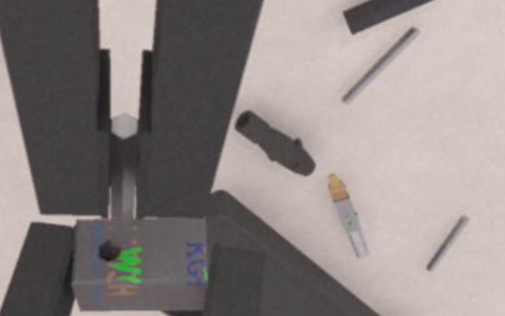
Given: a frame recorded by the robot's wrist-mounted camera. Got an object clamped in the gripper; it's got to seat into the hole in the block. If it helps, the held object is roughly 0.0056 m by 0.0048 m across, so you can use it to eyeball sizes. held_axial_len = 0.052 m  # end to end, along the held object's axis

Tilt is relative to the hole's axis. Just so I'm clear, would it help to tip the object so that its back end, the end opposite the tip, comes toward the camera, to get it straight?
No
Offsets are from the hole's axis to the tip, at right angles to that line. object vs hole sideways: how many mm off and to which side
3.4 mm, right
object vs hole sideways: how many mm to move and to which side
3.4 mm, left
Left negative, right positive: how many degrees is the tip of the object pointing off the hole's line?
-4°
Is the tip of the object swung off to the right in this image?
No.
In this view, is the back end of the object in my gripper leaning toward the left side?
No
